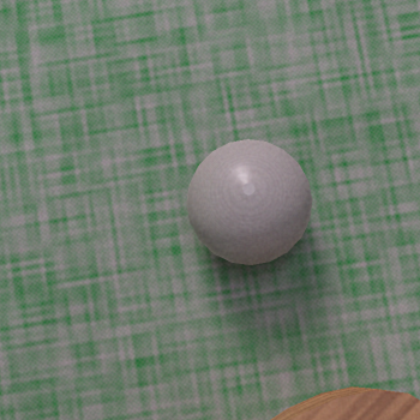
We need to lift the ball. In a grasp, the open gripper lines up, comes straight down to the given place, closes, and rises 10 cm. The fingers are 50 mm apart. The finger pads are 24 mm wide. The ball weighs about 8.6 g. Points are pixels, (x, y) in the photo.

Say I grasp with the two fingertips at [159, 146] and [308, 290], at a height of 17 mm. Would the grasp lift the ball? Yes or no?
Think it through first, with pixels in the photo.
Way in: clear.
The fingers overlap it by 13 mm from their tips.
Width at the pads: 29 mm
Once gripped, the pads press on it about 10° from head-on.
Weight: about 8.6 g
Center of mass: [249, 202], 4 mm horizontally from the middle of where it's gripped
The pads can hold that.
Answer: Yes
